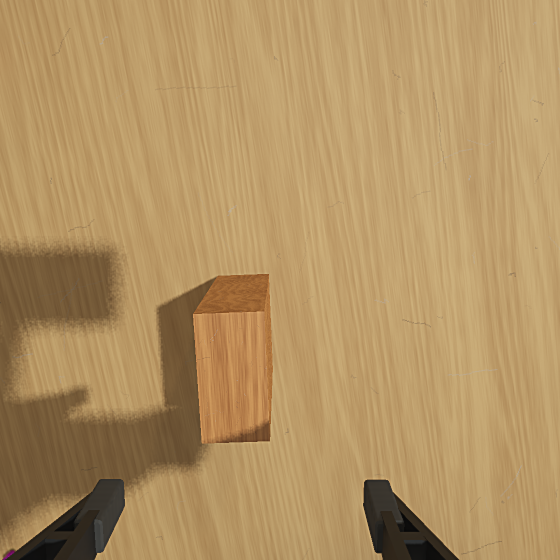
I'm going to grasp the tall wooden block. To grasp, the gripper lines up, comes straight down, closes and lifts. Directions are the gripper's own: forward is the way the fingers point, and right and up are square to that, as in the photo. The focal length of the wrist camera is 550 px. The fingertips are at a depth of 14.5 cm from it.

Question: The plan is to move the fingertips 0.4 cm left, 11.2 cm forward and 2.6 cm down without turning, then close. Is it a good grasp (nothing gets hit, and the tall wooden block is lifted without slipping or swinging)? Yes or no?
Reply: No

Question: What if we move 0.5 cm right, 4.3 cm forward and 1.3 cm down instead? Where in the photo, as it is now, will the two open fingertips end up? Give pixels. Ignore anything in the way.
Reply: (176, 458) and (358, 458)

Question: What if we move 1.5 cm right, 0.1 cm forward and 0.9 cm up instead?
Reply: (182, 461) and (421, 461)

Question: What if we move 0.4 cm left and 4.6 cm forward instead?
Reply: (150, 418) and (331, 418)
